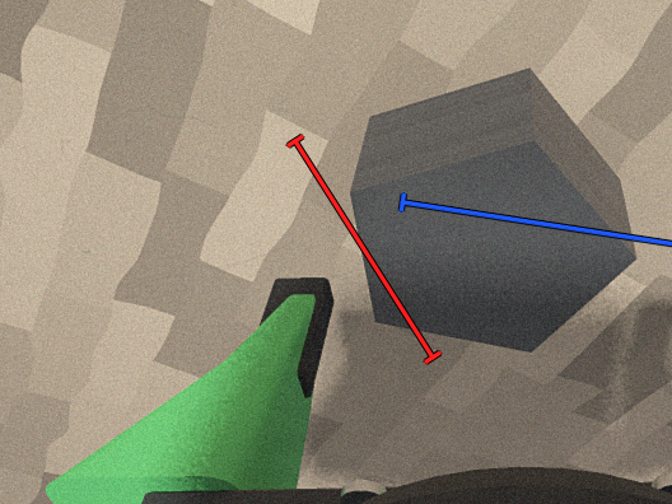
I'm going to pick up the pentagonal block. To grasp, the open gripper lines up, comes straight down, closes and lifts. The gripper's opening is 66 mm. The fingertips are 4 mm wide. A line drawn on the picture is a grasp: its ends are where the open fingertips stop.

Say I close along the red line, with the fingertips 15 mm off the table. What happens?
It slips out as the fingers close.
